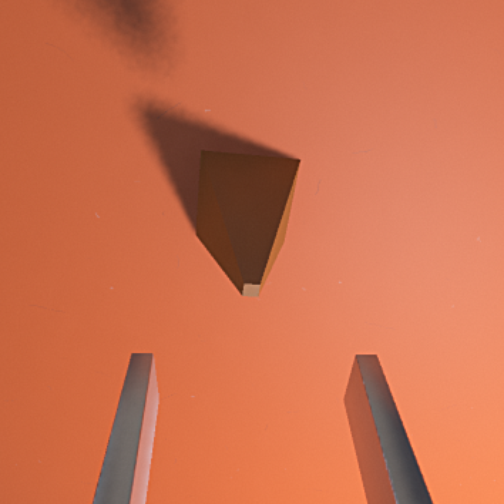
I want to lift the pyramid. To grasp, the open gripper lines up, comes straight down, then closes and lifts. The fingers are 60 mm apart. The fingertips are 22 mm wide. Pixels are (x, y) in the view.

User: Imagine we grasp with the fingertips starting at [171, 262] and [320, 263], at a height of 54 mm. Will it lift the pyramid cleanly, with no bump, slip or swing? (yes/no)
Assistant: yes
